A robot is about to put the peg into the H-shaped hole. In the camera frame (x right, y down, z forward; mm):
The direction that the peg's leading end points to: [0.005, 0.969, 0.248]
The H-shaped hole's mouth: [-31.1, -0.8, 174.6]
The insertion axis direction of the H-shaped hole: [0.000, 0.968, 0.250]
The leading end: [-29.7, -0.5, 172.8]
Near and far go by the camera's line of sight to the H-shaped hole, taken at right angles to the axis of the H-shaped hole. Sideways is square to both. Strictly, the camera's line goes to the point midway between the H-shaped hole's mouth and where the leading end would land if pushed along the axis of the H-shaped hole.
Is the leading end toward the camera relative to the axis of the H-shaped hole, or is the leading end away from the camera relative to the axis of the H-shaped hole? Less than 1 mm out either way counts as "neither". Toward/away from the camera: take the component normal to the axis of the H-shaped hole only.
toward
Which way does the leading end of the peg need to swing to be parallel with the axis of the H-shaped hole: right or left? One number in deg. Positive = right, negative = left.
0
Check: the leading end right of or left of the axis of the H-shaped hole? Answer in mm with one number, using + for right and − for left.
1.1
